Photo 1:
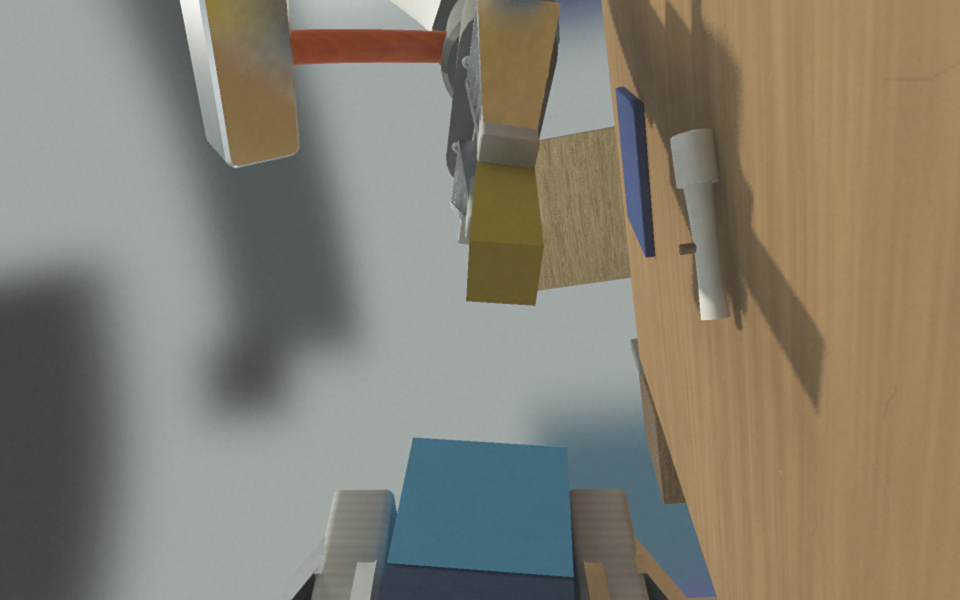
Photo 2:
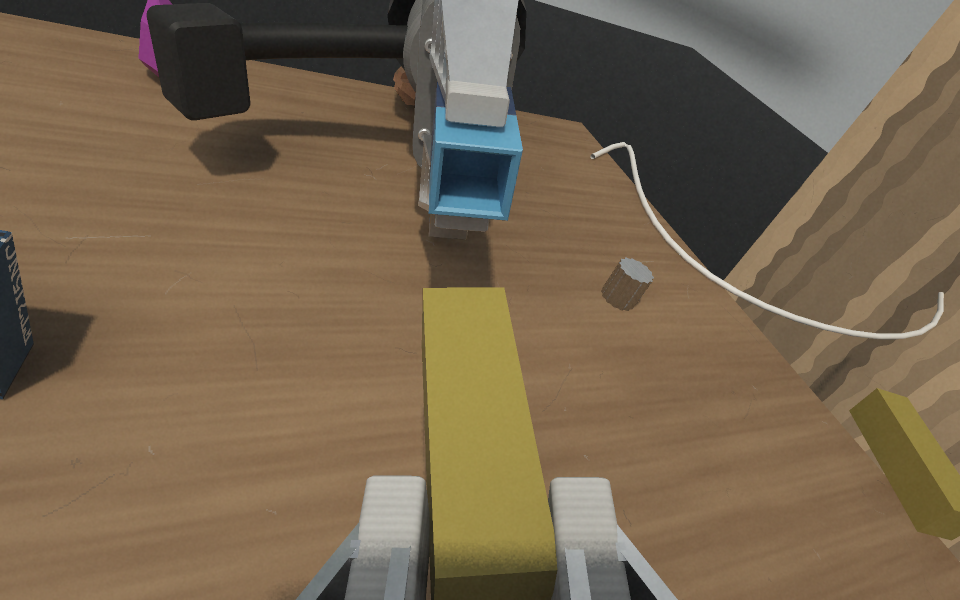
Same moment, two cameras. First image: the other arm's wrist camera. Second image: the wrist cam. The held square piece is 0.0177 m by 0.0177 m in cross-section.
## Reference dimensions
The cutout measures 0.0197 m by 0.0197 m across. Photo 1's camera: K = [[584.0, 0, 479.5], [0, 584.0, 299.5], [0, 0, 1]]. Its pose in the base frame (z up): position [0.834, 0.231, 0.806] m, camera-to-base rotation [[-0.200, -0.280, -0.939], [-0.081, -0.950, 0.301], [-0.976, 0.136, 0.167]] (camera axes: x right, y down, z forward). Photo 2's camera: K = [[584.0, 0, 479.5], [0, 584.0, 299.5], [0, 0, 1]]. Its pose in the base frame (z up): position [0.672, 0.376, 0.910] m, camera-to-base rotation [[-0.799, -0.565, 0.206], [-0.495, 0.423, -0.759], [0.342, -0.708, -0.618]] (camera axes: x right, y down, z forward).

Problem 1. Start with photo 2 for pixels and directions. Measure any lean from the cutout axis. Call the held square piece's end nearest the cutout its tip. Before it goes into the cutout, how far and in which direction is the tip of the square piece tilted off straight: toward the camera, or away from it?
2° away from the camera

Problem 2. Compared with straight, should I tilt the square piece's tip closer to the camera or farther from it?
Closer to the camera.

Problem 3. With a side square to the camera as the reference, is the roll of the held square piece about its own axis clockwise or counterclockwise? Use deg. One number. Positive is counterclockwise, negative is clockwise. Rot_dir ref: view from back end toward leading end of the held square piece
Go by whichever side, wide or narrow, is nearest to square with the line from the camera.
-8

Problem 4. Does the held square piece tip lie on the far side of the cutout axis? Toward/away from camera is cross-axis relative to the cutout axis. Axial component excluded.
no

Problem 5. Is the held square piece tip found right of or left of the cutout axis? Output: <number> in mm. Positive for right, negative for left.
-4.8

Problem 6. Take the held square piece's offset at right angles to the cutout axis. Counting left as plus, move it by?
-4.8 mm

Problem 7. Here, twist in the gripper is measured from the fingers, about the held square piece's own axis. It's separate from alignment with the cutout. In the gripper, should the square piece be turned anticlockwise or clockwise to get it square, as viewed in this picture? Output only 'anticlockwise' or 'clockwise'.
anticlockwise

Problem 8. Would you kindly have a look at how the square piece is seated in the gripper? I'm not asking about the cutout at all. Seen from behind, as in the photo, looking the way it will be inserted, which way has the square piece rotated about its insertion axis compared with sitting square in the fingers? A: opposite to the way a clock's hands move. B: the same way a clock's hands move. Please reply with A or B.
B

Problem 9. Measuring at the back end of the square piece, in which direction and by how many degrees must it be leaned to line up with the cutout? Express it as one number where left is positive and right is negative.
+3°

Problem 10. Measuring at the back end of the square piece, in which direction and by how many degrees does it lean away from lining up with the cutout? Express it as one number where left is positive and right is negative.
-3°

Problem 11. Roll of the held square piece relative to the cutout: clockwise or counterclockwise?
counterclockwise
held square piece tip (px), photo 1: (503, 274)
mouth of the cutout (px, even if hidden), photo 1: (488, 485)
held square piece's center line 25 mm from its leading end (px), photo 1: (503, 225)
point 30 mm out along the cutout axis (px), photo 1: (497, 364)
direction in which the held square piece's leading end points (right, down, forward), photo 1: [-0.03, 0.58, -0.81]
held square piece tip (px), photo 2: (461, 317)
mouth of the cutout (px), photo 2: (473, 183)
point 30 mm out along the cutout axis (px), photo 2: (478, 246)
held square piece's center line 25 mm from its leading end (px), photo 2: (471, 405)
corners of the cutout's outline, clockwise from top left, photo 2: (444, 150), (512, 157), (501, 213), (437, 208)
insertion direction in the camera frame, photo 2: [-0.04, -0.69, 0.72]
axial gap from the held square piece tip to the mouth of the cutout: 56.3 mm
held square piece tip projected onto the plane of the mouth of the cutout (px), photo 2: (457, 181)
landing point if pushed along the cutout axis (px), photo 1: (488, 468)

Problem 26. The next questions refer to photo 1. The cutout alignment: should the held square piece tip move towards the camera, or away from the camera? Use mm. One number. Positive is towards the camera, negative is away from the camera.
-4.9

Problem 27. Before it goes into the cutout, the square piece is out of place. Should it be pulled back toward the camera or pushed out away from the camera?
Pushed out
